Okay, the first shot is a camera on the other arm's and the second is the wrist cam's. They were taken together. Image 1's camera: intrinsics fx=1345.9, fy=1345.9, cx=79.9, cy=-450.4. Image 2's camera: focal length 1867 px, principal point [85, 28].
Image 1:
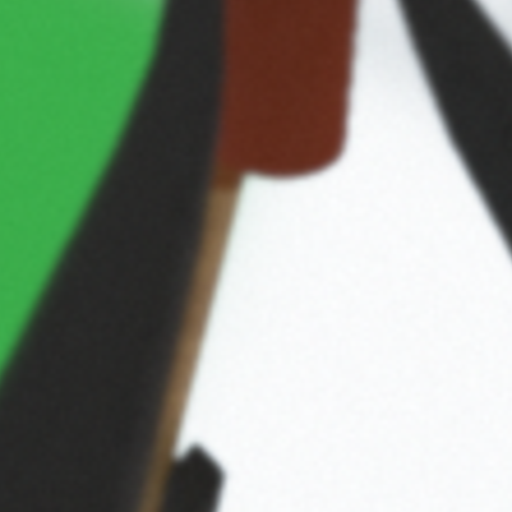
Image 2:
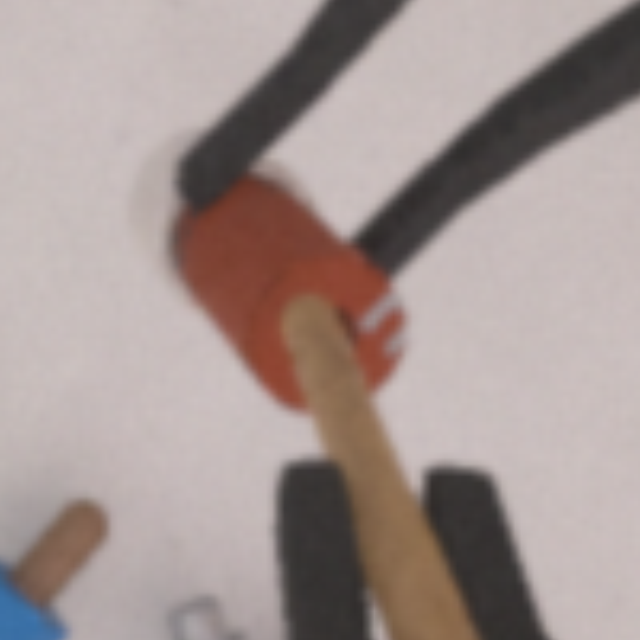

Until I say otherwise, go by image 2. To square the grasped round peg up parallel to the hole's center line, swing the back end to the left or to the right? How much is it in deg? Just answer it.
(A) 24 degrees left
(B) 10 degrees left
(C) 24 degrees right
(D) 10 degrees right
D
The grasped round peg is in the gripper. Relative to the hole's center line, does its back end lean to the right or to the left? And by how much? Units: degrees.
Left, 10 degrees
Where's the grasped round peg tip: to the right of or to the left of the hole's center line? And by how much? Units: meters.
Left, 0.003 m
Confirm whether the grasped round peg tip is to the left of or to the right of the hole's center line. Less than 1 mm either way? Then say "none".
Left
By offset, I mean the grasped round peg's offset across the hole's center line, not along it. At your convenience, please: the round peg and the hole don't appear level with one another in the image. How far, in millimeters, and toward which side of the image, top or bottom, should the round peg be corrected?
Toward the bottom, 3 mm
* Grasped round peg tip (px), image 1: [222, 172]
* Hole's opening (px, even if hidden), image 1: [271, 133]
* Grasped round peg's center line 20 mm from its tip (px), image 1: [184, 328]
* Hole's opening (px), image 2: [328, 337]
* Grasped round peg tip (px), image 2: [309, 322]
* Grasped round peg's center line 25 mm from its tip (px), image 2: [353, 437]
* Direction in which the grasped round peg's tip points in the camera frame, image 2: [-0.01, -0.17, 0.99]
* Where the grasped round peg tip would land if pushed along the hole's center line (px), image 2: [294, 305]
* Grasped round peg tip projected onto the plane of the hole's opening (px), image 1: [224, 131]
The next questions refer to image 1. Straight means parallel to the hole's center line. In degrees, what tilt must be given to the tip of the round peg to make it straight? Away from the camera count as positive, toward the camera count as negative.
+6°
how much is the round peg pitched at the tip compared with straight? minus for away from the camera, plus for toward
+6°
